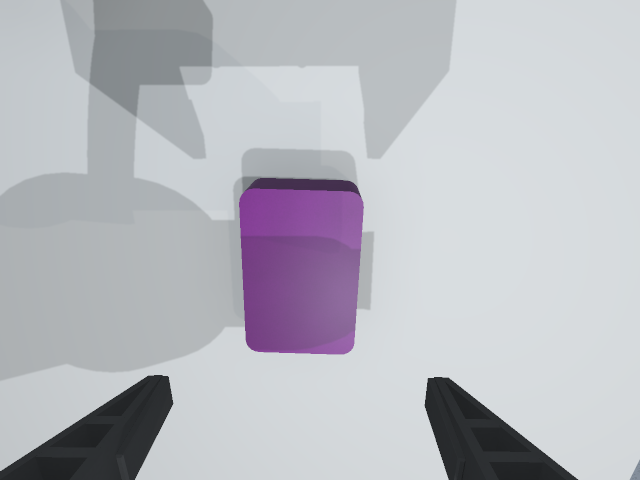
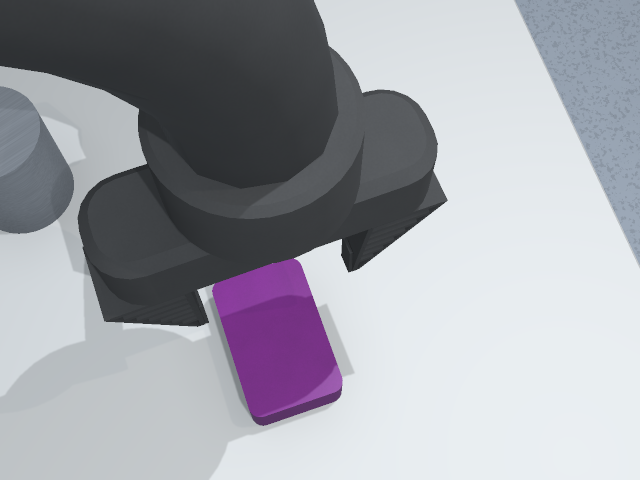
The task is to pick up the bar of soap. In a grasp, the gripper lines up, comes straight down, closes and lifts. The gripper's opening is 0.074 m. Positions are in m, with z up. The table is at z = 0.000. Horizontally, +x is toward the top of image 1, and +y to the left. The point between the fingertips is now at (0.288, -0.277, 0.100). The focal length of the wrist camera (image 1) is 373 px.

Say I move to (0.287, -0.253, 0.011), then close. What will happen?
A finger hits the bar of soap on the way in.

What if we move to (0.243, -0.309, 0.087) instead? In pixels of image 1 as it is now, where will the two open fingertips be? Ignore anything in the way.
(290, 463) and (493, 465)

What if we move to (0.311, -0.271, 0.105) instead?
(131, 330) and (416, 332)

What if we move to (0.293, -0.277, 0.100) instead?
(171, 376) and (428, 378)

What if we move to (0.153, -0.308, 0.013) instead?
(303, 461) and (420, 462)

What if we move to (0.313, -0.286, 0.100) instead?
(193, 316) and (469, 317)

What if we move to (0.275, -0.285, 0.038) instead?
(246, 316) and (407, 317)
